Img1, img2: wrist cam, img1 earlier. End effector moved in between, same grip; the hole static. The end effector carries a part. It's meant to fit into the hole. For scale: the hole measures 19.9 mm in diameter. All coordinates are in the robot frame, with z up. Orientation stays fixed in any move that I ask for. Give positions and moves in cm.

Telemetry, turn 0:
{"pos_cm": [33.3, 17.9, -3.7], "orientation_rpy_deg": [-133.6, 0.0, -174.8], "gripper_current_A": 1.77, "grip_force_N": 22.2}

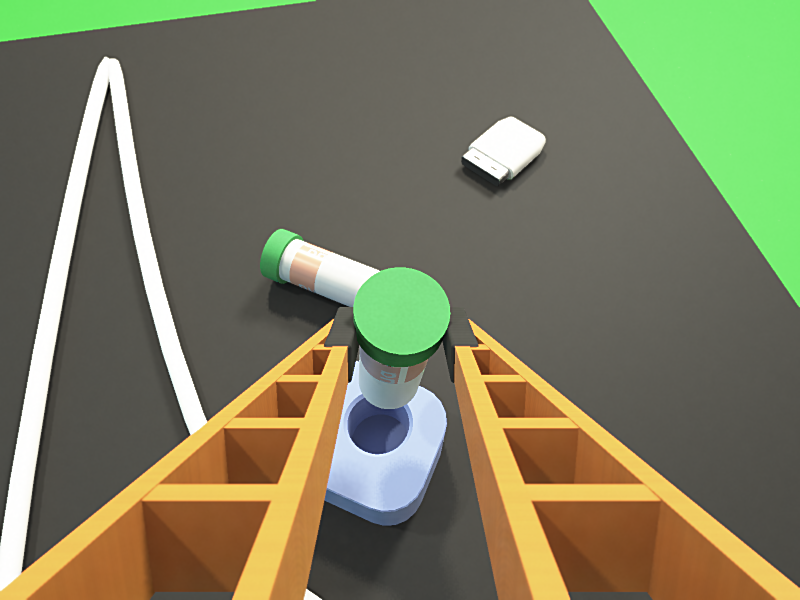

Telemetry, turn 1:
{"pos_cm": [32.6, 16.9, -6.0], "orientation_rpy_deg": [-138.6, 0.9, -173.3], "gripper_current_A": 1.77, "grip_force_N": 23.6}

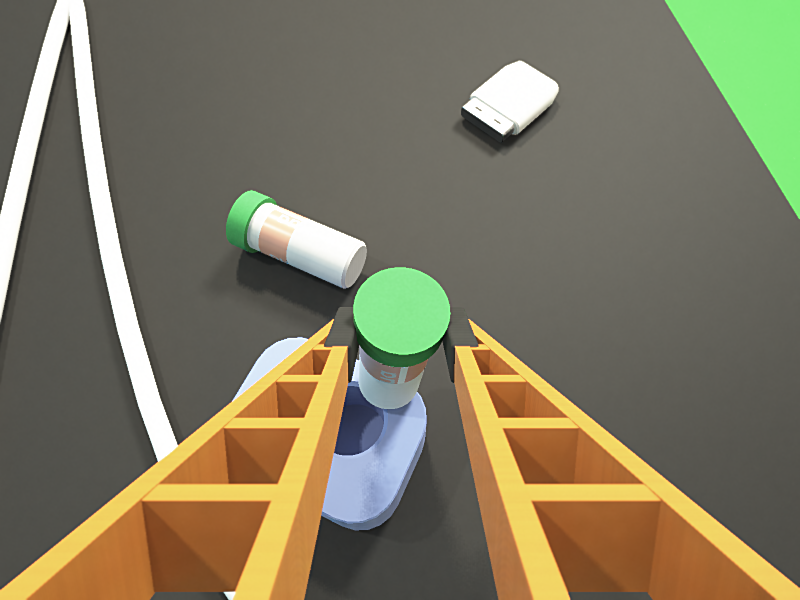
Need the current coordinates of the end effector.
[32.6, 16.9, -6.0]

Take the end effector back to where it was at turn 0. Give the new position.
[33.3, 17.9, -3.7]
